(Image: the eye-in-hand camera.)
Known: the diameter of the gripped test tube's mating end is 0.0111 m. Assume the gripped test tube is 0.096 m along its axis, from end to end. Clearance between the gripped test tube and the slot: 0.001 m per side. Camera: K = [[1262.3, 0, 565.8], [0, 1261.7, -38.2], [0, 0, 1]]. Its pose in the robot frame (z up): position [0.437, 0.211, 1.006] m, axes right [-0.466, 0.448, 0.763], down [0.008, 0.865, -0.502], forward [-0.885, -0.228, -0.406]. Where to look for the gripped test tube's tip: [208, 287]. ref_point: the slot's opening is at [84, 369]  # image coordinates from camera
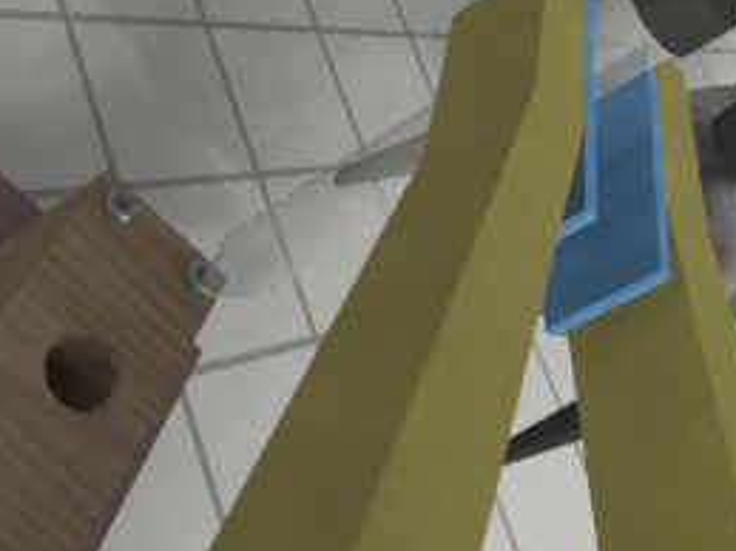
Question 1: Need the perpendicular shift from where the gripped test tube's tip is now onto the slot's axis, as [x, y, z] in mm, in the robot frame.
[0.3, 0.9, 0.0]

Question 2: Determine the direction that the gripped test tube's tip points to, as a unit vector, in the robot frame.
[0.00, 0.00, -1.00]

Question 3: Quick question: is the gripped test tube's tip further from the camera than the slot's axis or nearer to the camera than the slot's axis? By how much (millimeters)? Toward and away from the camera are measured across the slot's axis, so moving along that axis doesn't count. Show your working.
Tip at [208, 287], slot at [84, 369]
Gap along the axis ≈ 31.5 mm
Pushed straight in, it lands at [83, 364]
Its miss has a component of 2.4 px further from the camera
Scale that way ≈ 5.23 px/mm
Offset = 2.4 / 5.23 = 0.5 mm
Answer: further, 0.5 mm

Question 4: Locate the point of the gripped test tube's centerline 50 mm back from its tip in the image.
[443, 143]

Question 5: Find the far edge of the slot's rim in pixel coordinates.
[112, 352]

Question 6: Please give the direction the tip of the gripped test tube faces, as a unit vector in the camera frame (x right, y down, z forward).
[-0.76, 0.50, 0.41]

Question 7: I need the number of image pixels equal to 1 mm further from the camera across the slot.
5.2

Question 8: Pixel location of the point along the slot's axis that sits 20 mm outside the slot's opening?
[161, 322]

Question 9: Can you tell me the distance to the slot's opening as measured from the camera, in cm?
23.1 cm
